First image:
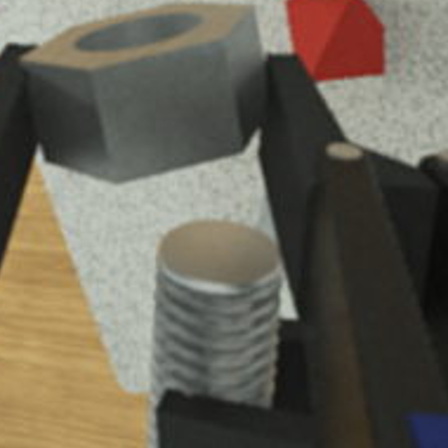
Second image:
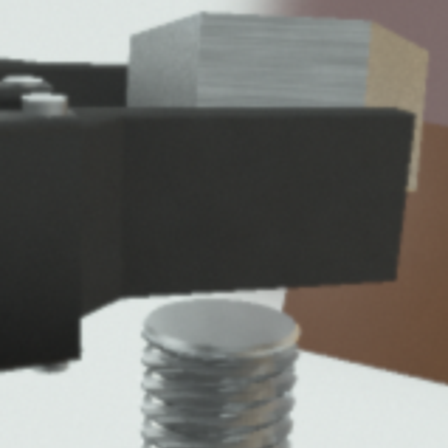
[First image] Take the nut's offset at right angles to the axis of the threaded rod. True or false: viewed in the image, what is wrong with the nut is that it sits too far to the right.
False

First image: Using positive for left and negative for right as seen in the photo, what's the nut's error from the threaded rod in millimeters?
+12.1 mm

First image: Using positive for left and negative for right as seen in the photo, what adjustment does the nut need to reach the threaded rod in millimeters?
-12.1 mm

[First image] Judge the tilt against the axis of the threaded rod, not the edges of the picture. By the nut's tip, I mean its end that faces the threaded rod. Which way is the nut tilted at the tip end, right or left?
Right

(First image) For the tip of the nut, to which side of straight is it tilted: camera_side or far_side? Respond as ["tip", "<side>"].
["tip", "camera_side"]

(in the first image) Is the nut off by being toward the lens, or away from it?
Away from the lens, 9.9 mm.
